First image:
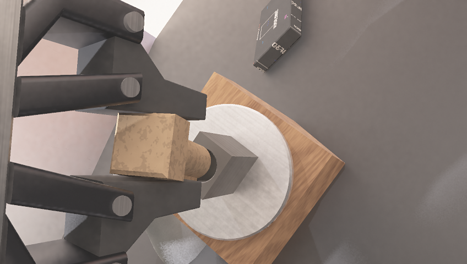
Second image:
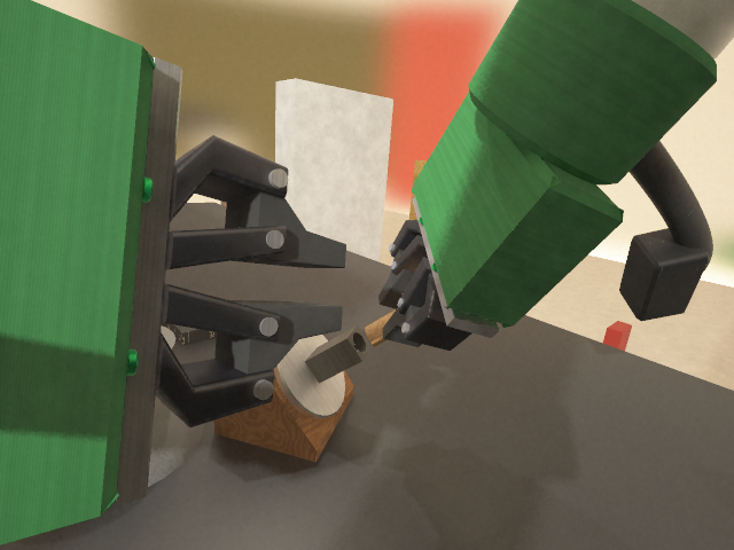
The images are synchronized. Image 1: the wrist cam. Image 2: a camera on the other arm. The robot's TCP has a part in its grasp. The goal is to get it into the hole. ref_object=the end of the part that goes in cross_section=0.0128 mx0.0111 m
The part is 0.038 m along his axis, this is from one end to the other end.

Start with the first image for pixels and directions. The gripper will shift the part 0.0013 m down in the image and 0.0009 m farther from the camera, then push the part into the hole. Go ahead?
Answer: No. Tilt the part's rear end 7 degrees down in the image and 5 degrees farther from the camera, pivoting on its tip. Roll it 33 degrees clockwise, as seen from its rear end. Then make that move, and slide it straight in.

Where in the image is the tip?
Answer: (194, 161)

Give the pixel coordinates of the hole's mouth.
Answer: (200, 165)

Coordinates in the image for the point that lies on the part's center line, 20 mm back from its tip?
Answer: (169, 153)

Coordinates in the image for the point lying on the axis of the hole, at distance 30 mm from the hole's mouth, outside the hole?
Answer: (155, 166)

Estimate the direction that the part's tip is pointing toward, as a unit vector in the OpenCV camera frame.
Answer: [0.26, 0.18, 0.95]

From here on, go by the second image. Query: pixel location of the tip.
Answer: (370, 335)

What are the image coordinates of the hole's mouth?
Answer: (359, 342)

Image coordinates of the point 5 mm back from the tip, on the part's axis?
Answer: (378, 331)

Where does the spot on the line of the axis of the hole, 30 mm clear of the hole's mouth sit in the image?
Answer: (405, 318)

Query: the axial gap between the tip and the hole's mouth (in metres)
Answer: 0.0069

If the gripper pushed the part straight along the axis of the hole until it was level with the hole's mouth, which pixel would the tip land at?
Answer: (360, 341)

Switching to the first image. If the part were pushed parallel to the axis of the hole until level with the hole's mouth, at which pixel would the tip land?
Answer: (203, 161)
